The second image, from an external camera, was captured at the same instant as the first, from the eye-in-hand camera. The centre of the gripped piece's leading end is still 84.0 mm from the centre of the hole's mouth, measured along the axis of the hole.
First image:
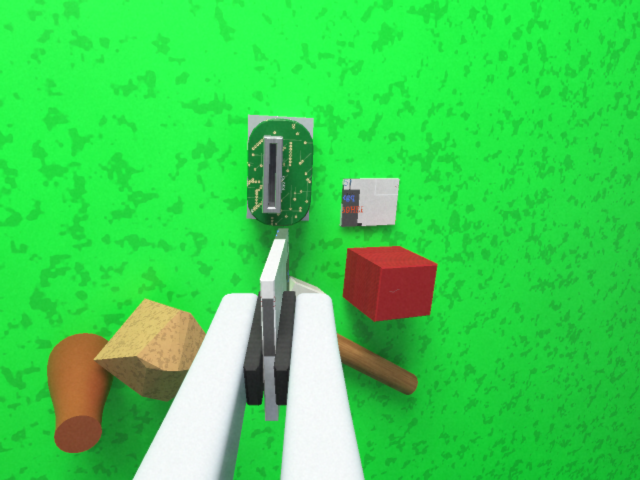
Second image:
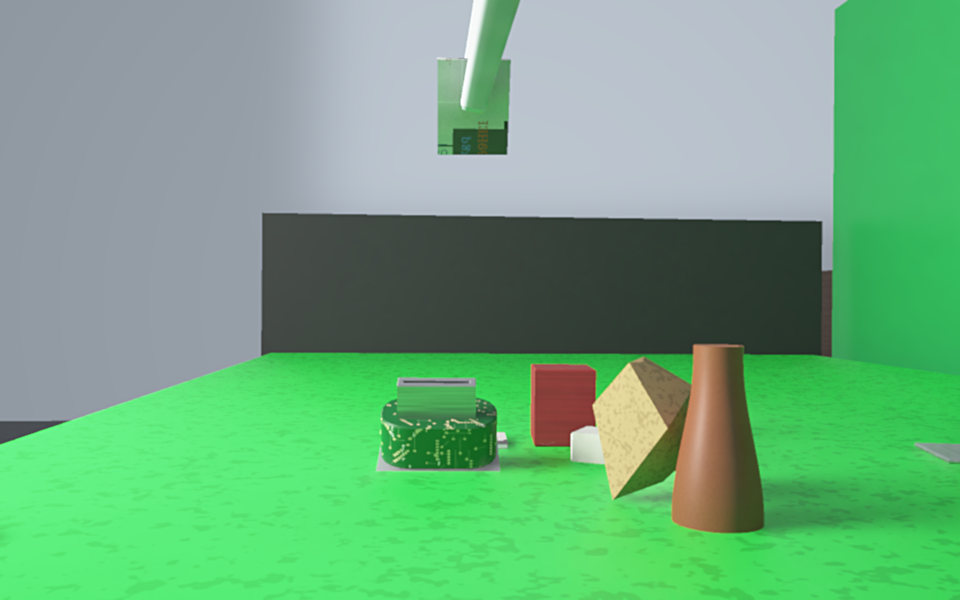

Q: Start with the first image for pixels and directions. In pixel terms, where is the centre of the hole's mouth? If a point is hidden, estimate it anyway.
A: x=272, y=176
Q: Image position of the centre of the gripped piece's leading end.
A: x=284, y=281
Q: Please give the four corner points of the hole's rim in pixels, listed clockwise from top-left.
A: x=269, y=143, x=276, y=144, x=274, y=207, x=268, y=207
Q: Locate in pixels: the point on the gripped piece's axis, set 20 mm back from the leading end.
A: x=276, y=320
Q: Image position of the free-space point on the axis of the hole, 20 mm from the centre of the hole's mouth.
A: x=272, y=183
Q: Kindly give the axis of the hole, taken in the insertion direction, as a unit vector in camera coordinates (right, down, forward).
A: [-0.10, -0.26, 0.96]
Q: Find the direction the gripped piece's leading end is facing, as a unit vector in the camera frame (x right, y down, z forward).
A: [0.00, -0.26, 0.97]
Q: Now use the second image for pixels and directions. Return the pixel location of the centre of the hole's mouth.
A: x=436, y=381
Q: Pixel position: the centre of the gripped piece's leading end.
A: x=472, y=154
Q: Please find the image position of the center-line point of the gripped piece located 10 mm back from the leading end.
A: x=472, y=125
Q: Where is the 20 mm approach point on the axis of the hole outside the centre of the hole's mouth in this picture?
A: x=436, y=331
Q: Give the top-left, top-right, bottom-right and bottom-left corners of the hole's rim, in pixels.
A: x=404, y=379, x=469, y=380, x=469, y=383, x=403, y=382
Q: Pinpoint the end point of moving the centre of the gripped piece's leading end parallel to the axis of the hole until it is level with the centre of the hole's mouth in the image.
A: x=469, y=378
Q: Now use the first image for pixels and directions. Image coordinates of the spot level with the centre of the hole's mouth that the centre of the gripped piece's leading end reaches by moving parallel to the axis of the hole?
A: x=279, y=207
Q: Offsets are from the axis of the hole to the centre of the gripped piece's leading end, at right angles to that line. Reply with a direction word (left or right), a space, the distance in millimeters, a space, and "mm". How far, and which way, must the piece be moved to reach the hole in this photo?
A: left 2.4 mm
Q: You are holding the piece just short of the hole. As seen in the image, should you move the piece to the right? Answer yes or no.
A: No
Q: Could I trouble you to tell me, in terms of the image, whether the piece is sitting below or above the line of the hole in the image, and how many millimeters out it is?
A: Below, 12.4 mm
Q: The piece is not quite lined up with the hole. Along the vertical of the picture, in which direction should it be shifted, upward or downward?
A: Upward
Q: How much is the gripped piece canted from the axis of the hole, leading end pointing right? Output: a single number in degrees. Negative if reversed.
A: 6
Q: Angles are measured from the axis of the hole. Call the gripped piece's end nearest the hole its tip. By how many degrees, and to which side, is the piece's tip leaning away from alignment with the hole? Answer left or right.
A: 6 degrees, right
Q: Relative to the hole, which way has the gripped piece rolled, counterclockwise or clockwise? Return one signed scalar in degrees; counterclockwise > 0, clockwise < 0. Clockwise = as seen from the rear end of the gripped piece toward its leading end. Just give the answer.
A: 3
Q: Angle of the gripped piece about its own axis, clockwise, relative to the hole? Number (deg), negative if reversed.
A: -3
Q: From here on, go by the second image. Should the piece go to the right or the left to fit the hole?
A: It should go to the left.
